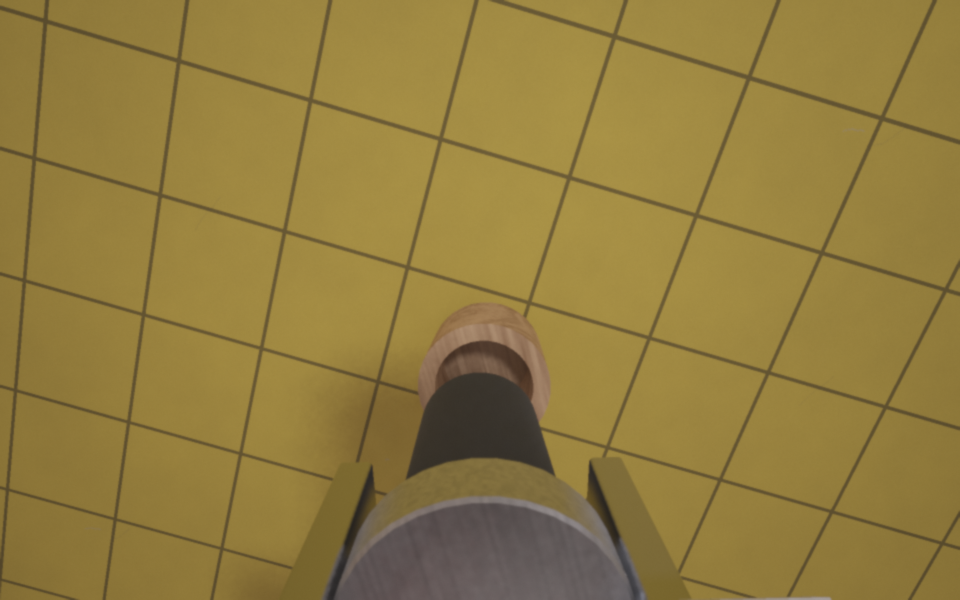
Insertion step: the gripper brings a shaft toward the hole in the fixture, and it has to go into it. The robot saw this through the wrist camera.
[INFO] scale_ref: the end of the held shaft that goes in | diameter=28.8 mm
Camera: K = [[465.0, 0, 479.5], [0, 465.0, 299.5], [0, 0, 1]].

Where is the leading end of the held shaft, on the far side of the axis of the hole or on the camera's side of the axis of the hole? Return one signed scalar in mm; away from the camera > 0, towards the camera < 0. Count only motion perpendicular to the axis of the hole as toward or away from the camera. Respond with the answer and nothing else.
0
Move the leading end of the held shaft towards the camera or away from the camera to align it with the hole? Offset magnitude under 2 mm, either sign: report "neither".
neither
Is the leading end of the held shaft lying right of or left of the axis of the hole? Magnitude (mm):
0 mm
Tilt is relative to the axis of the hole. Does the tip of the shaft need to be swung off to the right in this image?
Yes.
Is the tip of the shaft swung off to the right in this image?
No.
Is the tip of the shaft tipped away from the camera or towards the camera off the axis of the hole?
Away
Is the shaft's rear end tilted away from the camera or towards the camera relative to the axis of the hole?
Towards
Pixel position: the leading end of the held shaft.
(479, 428)
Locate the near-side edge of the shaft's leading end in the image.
(483, 372)
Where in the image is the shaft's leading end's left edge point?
(421, 424)
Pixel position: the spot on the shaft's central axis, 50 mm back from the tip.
(483, 585)
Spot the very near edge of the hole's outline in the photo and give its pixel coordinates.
(487, 340)
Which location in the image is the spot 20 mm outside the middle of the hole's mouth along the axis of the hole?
(481, 418)
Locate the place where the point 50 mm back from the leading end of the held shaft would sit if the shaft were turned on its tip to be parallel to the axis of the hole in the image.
(465, 594)
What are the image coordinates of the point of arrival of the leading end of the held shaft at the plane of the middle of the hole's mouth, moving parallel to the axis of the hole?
(482, 387)
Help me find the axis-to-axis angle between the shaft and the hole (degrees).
3°
